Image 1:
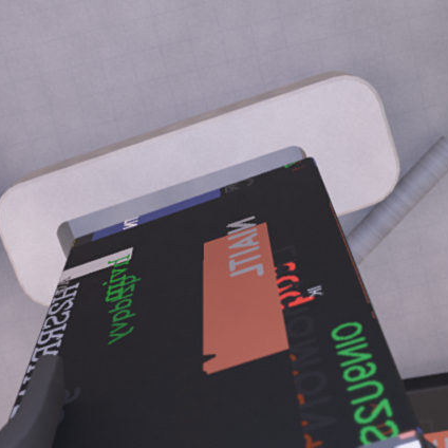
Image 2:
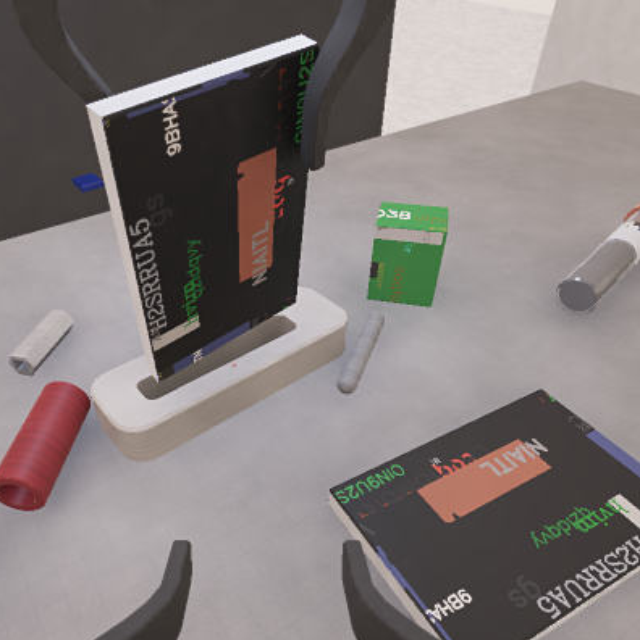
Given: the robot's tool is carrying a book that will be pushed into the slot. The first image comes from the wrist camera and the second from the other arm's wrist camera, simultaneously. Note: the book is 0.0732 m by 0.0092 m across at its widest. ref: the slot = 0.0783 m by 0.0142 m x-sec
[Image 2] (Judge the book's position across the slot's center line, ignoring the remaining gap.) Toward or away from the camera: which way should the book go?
Toward the camera
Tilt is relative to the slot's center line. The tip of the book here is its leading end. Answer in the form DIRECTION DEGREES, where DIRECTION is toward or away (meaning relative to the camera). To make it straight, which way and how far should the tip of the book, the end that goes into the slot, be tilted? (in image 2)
toward 10
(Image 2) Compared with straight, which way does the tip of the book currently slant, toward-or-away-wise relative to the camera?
Away from the camera
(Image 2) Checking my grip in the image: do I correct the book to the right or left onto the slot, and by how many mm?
Left, 3 mm
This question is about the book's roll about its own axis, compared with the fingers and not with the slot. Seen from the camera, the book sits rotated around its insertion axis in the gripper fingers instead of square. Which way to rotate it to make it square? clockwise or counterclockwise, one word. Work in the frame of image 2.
clockwise
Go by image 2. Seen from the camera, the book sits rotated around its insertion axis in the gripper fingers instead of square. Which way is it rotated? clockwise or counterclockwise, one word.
counterclockwise
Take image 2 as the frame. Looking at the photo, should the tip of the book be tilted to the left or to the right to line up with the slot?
To the right.
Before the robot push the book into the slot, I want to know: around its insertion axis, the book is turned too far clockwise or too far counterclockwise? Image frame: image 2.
Too far counterclockwise
